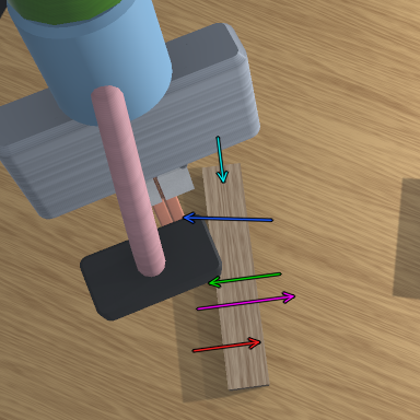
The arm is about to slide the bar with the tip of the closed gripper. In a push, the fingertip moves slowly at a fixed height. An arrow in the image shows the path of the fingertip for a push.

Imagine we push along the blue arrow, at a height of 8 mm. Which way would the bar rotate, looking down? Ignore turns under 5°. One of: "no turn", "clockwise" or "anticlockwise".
anticlockwise

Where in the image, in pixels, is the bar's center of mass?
(234, 274)

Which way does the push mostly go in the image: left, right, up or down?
left
